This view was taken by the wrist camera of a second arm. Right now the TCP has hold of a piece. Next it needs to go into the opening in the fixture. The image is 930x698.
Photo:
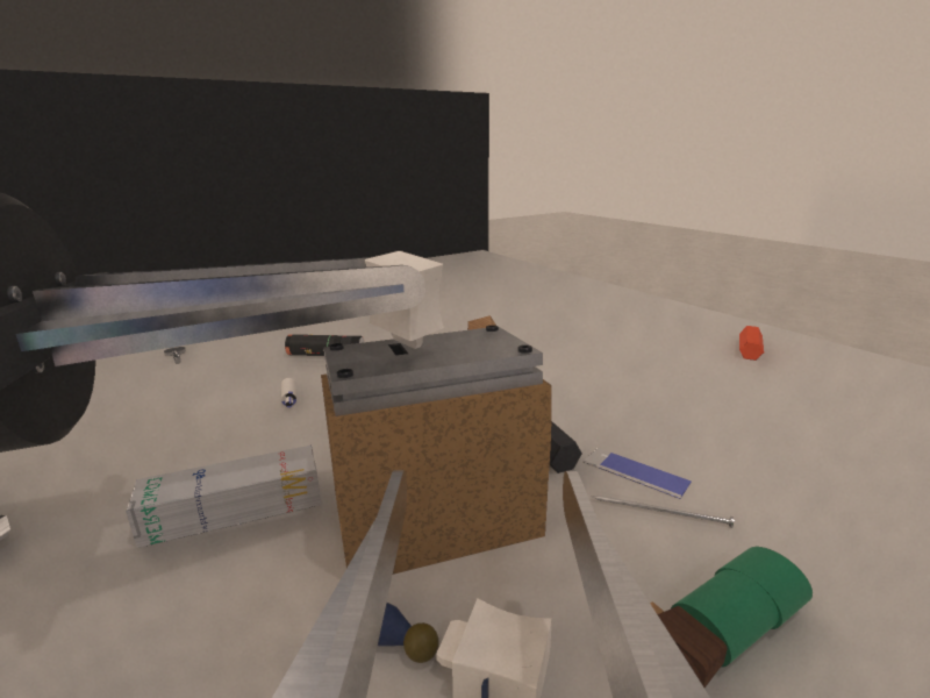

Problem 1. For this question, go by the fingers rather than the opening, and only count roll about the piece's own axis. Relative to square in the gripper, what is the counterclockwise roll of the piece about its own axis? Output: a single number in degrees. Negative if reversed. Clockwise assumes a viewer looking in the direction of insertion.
29
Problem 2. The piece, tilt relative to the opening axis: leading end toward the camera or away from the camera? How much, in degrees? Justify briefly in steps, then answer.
If it were straight, the piece would be seen about 75° from end-on
It's seen about 65° from end-on
Its back end leans 75 - 65 = 10° toward the camera, so its leading end points away from the camera
Final answer: 10 degrees away
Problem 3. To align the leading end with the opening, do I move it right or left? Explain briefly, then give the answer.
Leading end at [406, 343], opening at [398, 349]
Gap along the axis ≈ 4.5 mm
Pushed straight in, it lands at [407, 353]
Its miss has a component of 9.1 px right
Scale that way ≈ 2.33 px/mm
Offset = 9.1 / 2.33 = 3.9 mm
Final answer: left
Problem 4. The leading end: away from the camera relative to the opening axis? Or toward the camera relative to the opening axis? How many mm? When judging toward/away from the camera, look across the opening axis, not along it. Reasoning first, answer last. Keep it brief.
Leading end at [406, 343], opening at [398, 349]
Gap along the axis ≈ 4.5 mm
Pushed straight in, it lands at [407, 353]
Its miss has a component of 5.0 px toward the camera
Scale that way ≈ 0.65 px/mm
Offset = 5.0 / 0.65 = 7.7 mm
Final answer: 7.7 mm toward
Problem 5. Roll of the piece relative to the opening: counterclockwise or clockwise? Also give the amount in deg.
29 degrees counterclockwise
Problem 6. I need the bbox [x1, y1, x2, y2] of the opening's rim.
[389, 343, 406, 354]
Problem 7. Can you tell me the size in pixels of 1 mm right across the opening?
2.3
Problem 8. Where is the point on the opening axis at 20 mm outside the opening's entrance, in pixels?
[394, 304]
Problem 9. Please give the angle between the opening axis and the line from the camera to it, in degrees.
74
